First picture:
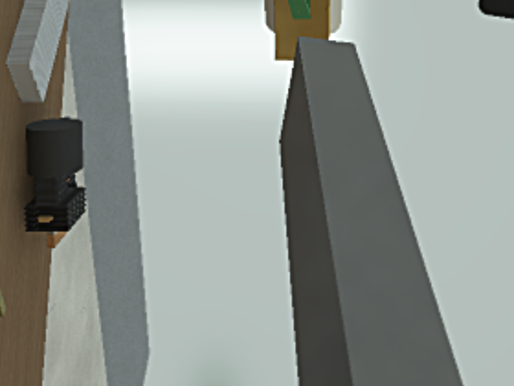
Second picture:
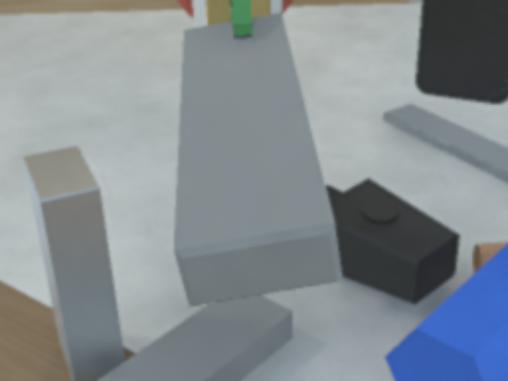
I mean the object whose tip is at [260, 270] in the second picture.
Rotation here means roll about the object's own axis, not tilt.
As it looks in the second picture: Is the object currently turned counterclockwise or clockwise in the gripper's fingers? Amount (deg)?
9° counterclockwise
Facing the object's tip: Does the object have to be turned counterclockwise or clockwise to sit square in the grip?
clockwise
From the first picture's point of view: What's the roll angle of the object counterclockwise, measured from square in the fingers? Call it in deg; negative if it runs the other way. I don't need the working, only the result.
-9
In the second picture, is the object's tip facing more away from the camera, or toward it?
toward
